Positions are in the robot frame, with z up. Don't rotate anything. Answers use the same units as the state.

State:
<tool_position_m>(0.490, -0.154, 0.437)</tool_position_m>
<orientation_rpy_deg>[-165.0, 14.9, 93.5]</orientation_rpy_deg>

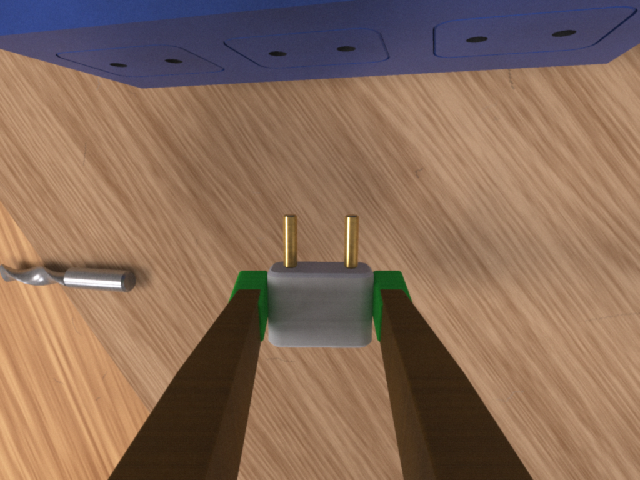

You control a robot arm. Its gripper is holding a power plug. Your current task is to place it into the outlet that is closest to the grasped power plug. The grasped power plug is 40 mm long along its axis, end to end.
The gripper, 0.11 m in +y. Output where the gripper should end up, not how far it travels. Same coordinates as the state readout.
(0.490, -0.044, 0.437)
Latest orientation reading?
[-165.0, 14.9, 93.5]
